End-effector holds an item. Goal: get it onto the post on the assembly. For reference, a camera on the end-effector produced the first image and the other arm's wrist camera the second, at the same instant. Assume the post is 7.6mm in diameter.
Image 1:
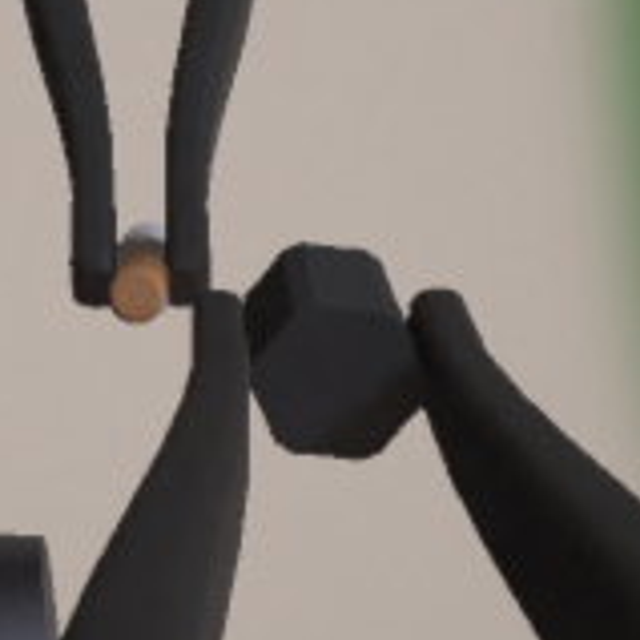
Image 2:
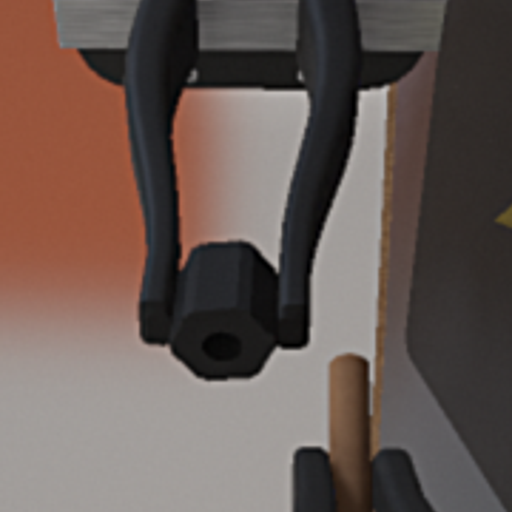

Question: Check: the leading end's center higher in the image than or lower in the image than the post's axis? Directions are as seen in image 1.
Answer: Lower
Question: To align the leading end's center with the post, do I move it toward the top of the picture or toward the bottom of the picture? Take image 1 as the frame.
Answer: Up
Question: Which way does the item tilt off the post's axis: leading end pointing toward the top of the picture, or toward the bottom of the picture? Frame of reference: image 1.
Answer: Up
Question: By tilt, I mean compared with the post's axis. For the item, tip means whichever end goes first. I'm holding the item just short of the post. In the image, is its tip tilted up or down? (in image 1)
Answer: Up
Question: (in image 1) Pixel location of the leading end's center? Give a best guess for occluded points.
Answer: (321, 313)
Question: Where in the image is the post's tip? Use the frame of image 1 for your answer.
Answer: (136, 296)
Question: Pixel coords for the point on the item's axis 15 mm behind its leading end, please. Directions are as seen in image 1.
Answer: (333, 365)
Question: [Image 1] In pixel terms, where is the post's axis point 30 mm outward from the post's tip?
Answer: (129, 317)
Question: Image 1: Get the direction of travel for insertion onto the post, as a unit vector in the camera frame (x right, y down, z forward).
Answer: [0.05, -0.01, 1.00]
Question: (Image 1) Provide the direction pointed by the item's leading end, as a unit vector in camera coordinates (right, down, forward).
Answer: [0.04, -0.33, 0.94]
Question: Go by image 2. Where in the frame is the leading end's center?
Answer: (222, 347)
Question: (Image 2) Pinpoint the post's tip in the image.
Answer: (349, 360)
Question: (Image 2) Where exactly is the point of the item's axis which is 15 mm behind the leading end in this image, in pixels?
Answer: (226, 294)
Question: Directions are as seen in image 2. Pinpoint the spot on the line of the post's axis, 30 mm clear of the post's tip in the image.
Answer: (348, 224)
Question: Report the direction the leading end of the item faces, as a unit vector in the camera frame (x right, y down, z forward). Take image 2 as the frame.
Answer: [-0.07, 0.73, -0.68]
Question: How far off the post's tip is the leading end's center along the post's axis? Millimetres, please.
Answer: 3.3 mm
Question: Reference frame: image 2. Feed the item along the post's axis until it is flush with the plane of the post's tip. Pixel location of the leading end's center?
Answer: (221, 362)
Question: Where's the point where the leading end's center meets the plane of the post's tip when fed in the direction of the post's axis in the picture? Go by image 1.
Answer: (319, 311)
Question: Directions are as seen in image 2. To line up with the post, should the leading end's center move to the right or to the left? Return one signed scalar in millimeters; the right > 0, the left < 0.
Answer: 23.8
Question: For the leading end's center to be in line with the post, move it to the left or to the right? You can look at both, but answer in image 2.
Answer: Right
